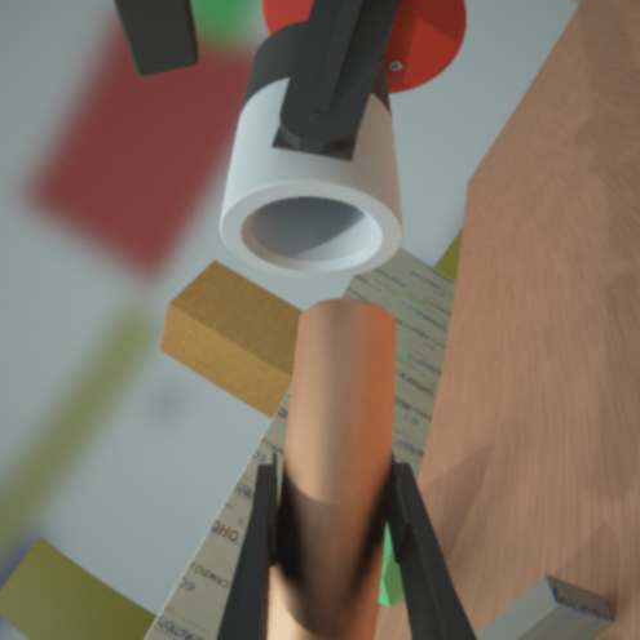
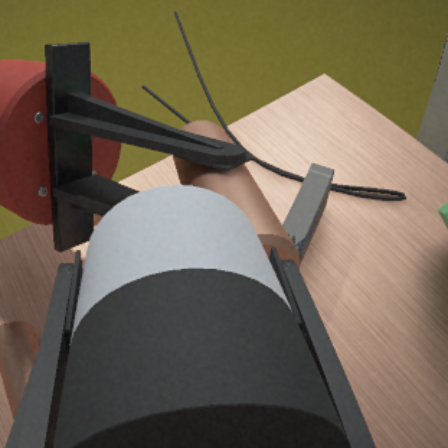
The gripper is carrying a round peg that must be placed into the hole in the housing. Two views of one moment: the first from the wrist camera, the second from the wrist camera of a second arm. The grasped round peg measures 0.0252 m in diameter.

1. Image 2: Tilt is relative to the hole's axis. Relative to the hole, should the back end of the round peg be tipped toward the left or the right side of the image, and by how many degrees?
Toward the right side, 1.6 degrees
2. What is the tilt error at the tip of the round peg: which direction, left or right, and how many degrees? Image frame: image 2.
Right, 1.6°
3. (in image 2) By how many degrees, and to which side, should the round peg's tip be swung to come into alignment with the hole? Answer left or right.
1.6 degrees, left
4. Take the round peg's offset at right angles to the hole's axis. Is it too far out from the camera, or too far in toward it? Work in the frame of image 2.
Too far out from the camera, 17.2 mm.
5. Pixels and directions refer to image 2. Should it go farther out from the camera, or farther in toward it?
Farther in toward the camera, 17.2 mm.
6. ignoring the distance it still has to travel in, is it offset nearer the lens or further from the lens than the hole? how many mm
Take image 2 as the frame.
further from the lens, 17.2 mm
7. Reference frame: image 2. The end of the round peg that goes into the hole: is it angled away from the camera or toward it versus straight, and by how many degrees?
Away from the camera, 3.6°
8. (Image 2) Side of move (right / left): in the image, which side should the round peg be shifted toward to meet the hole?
Left
